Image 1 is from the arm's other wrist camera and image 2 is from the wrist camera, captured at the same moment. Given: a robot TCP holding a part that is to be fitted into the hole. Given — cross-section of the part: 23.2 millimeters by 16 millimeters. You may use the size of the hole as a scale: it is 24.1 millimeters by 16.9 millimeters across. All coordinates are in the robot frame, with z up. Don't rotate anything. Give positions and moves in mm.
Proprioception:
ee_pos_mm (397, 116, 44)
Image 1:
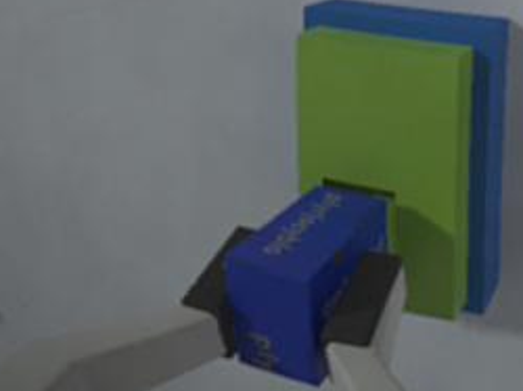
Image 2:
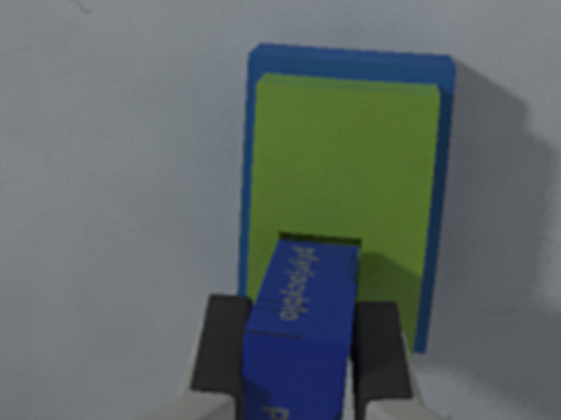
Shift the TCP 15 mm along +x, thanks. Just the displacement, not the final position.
(15, 0, 0)
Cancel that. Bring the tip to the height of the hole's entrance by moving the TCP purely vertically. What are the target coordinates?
(397, 116, 41)
